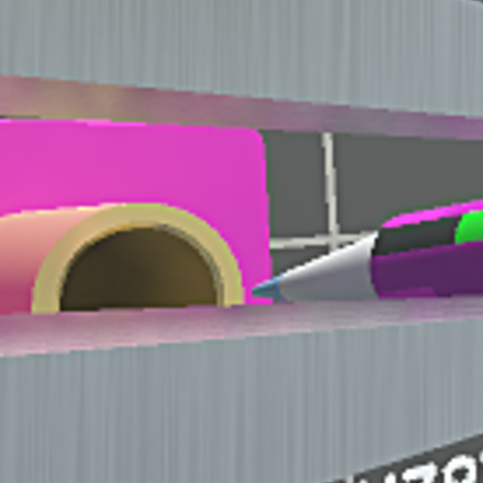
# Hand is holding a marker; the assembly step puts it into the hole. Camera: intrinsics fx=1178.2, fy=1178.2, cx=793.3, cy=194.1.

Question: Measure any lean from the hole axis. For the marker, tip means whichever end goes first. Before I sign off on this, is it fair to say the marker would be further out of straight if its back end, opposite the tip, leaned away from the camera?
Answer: Yes
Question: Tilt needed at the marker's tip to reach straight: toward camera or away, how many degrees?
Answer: Away, 9°
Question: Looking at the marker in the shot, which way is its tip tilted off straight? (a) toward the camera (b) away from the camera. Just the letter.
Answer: a
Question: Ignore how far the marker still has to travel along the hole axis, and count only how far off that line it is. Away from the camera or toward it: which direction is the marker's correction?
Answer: Toward the camera.
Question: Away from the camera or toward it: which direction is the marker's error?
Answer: Away from the camera.
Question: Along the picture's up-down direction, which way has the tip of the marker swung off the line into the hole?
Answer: Downward
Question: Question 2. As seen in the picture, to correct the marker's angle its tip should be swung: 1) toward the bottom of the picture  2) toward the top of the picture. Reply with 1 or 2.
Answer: 2
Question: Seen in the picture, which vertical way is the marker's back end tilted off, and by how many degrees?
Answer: Up, 7°
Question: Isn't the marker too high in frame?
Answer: Yes
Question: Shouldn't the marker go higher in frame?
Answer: No
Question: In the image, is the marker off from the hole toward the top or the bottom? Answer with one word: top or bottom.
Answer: top
